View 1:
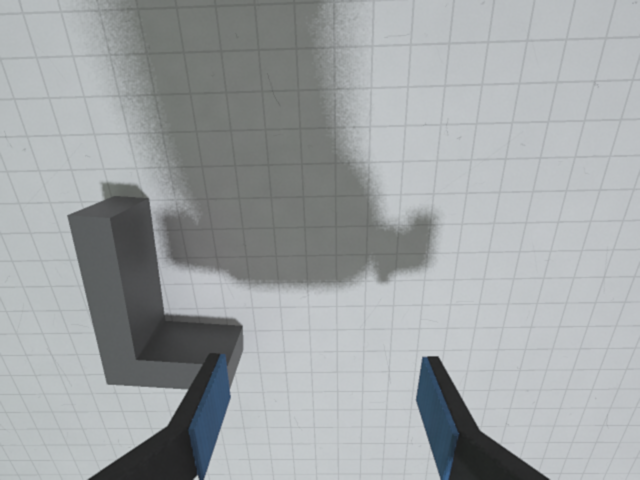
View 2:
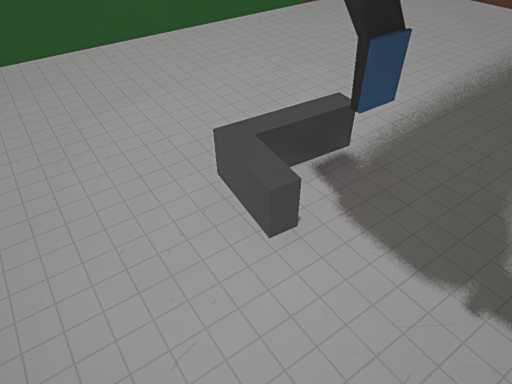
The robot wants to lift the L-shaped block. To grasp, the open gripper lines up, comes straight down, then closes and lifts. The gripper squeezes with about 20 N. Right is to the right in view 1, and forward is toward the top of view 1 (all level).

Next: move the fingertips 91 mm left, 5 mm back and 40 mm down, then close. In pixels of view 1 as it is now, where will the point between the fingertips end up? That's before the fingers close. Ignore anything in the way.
[123, 317]

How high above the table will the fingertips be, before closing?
21 mm

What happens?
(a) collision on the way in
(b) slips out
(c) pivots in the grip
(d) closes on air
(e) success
e
